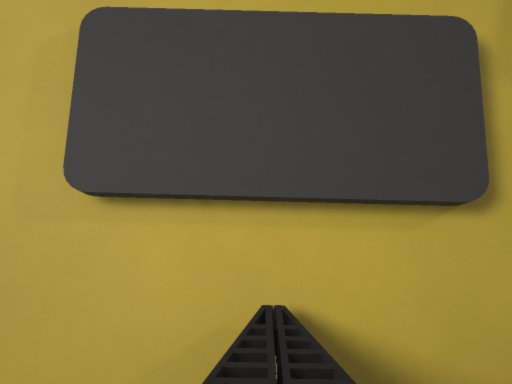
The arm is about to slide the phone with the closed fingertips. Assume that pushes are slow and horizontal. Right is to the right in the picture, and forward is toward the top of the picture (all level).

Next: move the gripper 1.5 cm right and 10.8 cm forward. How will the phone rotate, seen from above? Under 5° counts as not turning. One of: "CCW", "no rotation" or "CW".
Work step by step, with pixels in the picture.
The push goes from (272, 317) to (307, 47).
In the picture, it goes mostly up.
The center of mass is at (276, 104).
The push's line passes right of the center of mass.
Pushing up, right of the center of mass, turns it counterclockwise.
Answer: CCW
